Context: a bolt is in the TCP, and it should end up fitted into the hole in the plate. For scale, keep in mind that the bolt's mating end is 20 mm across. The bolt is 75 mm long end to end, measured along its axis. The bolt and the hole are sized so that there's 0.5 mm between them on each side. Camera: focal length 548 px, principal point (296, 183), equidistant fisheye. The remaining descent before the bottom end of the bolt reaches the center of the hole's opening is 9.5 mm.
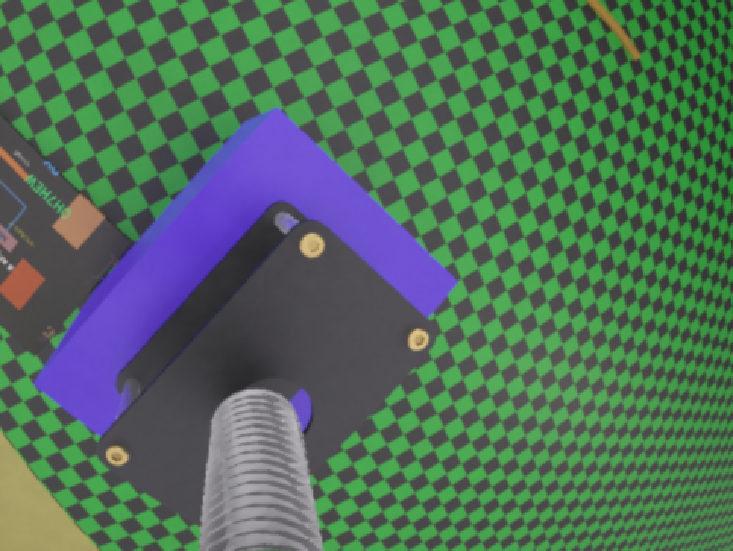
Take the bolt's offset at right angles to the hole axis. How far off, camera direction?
4.2 mm too close to the camera.

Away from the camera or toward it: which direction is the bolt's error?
Toward the camera.

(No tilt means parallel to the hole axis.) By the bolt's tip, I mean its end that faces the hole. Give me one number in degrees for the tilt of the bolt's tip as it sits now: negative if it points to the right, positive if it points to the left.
-6°

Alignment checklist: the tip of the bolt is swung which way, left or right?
right

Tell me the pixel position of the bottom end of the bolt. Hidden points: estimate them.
(256, 424)

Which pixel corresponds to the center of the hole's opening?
(271, 416)

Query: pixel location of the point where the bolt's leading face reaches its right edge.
(295, 416)

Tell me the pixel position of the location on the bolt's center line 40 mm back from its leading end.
(260, 539)

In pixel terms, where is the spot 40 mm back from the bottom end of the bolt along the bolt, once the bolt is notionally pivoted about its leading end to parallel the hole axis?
(285, 536)

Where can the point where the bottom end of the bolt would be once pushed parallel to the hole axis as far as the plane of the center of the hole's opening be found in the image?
(251, 406)
